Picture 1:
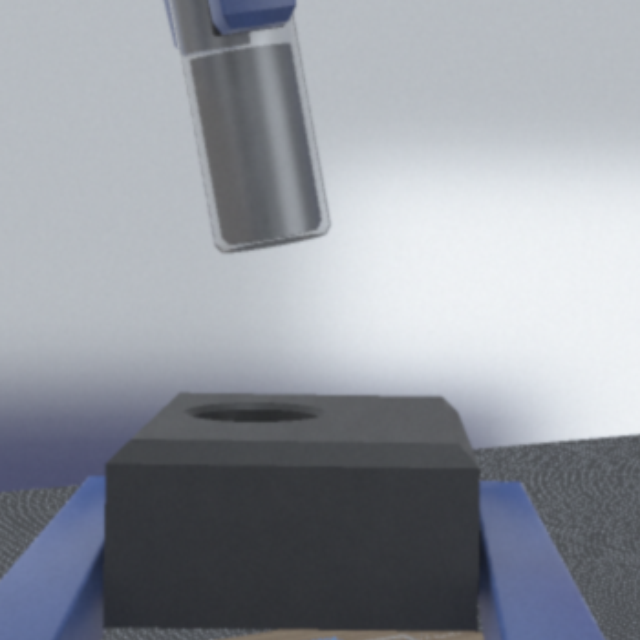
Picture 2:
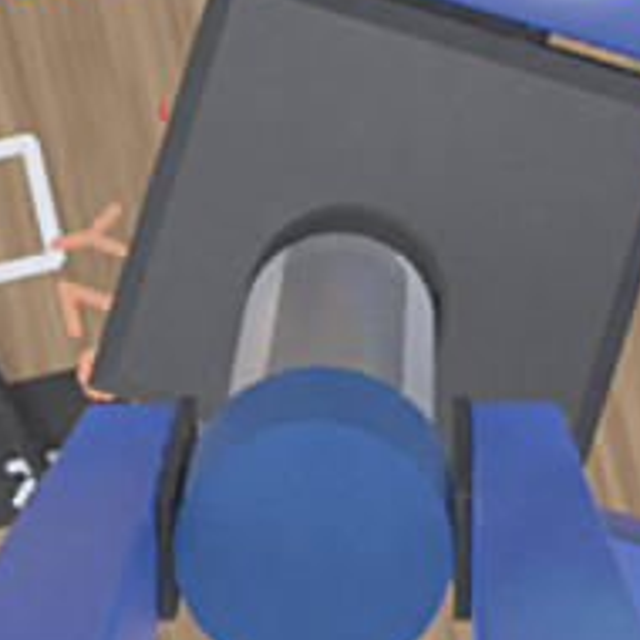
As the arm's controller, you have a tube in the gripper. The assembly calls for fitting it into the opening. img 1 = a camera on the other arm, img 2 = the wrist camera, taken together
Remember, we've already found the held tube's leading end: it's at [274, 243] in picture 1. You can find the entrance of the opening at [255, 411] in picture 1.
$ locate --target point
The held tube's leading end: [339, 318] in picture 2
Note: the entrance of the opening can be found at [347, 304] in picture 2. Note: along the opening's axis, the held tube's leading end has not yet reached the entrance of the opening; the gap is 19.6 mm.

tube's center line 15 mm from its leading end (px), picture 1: [251, 116]
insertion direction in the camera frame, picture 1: [-0.02, 1.00, 0.01]
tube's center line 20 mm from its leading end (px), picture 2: [328, 422]
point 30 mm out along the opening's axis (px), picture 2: [335, 368]
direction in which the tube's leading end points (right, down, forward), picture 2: [-0.01, -0.19, 0.98]
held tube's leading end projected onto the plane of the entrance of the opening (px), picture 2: [347, 281]
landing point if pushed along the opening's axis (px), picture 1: [271, 411]
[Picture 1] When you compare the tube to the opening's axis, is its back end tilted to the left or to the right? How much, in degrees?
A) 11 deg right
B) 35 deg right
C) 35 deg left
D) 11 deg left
D
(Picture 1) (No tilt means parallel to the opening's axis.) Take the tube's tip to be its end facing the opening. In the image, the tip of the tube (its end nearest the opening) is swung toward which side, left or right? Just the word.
right
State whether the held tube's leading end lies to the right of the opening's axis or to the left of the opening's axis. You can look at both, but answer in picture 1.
right
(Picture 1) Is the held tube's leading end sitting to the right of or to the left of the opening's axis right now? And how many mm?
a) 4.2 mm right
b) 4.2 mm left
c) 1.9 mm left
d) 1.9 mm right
d
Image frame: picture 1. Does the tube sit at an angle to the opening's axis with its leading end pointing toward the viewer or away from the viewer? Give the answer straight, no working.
away
